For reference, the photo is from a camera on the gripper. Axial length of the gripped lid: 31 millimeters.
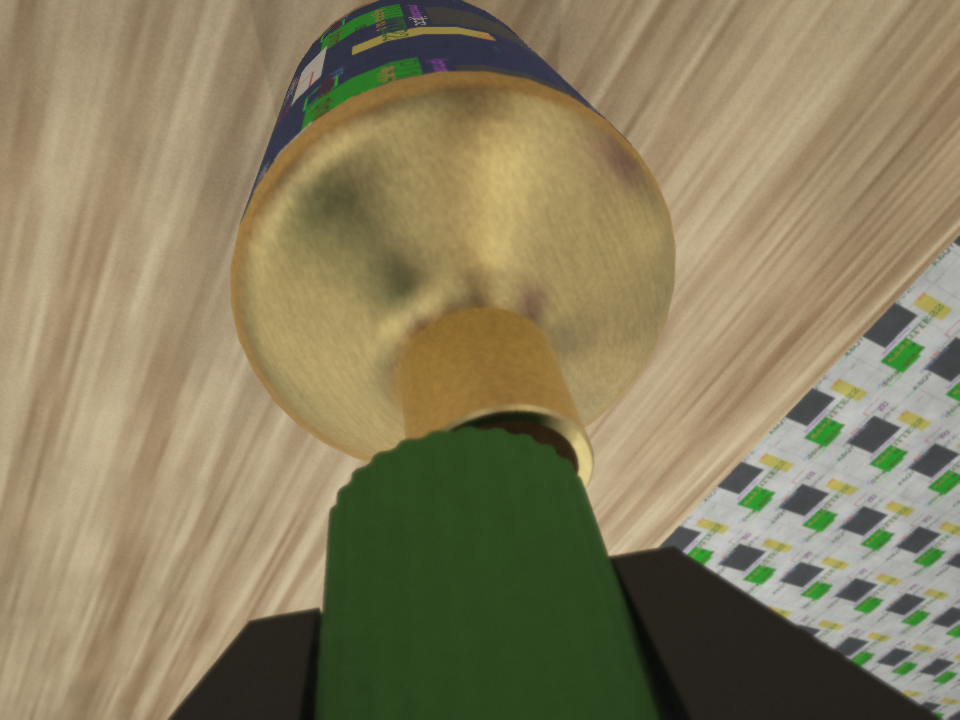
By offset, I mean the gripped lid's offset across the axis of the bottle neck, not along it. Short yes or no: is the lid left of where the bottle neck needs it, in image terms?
Yes
